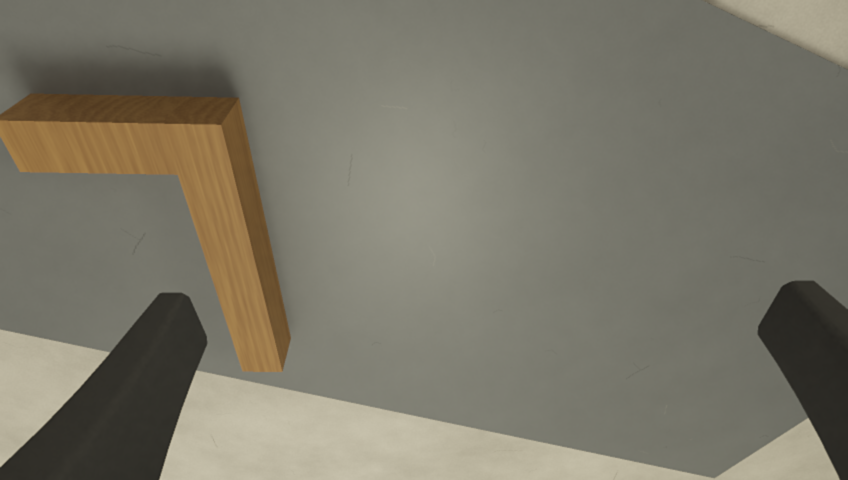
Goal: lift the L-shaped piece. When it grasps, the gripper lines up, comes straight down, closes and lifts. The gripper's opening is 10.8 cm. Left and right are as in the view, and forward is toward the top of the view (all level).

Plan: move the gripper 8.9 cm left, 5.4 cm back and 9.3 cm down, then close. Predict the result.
It's held firmly, and lifts cleanly.

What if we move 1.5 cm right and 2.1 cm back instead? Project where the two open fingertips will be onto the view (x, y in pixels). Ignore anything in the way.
(295, 382) and (797, 374)

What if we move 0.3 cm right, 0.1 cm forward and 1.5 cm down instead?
(235, 261) and (747, 252)

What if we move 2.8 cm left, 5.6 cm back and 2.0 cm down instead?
(181, 396) and (553, 390)

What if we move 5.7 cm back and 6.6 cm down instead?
(304, 288) and (603, 282)
